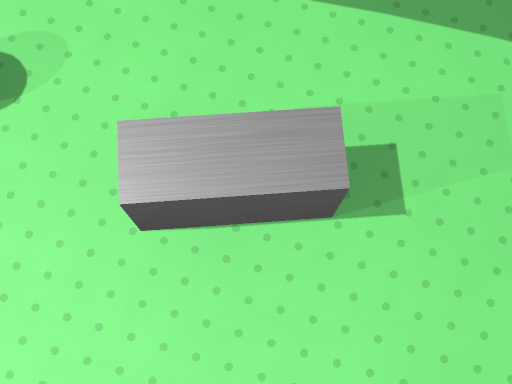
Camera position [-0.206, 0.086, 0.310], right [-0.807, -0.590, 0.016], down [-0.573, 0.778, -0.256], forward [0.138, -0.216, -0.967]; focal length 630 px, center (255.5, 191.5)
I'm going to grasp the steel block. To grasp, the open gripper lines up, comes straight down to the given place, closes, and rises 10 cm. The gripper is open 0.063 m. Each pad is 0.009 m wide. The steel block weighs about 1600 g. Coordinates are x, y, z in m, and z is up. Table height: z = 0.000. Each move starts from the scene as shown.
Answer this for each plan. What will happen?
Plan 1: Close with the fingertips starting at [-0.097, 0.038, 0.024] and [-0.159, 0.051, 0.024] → It slips out of the fingers as they lift.
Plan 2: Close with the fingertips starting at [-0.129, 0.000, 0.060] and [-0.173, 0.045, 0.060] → The fingers miss it, and close on air.
